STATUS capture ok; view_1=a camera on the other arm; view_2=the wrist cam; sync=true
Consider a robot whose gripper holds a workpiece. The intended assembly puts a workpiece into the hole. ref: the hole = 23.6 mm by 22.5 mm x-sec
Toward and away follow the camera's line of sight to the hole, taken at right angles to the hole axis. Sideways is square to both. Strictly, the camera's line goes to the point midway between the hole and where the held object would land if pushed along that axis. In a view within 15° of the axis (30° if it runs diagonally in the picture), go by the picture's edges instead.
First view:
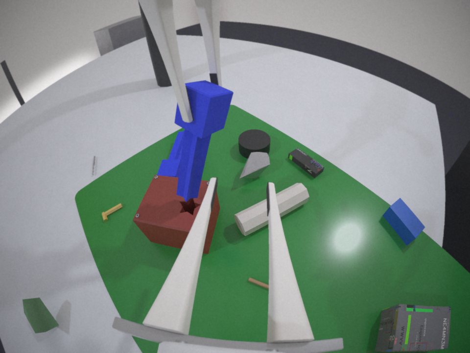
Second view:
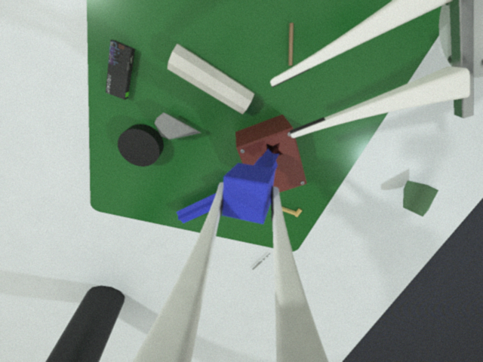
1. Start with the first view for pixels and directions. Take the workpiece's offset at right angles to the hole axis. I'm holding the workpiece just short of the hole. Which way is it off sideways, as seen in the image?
Right.
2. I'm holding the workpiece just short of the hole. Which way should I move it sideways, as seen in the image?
Left.
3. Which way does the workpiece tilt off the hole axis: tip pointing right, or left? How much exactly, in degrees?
left, 21°
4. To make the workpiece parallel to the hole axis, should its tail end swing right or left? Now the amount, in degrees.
left, 21°
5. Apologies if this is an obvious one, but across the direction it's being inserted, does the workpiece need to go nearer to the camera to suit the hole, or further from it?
nearer
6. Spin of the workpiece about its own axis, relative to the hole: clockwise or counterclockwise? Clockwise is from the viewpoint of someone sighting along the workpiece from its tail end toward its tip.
clockwise
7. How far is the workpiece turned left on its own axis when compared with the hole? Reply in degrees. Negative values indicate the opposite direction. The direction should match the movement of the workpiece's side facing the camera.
23
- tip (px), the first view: [187, 194]
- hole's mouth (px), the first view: [189, 205]
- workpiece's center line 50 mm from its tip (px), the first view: [194, 153]
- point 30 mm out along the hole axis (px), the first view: [182, 188]
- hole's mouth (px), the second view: [272, 151]
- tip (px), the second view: [270, 158]
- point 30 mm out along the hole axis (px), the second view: [277, 163]
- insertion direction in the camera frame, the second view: [-0.04, -0.51, 0.86]
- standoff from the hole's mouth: 13 mm
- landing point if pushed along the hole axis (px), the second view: [268, 153]
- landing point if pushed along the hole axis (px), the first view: [190, 201]
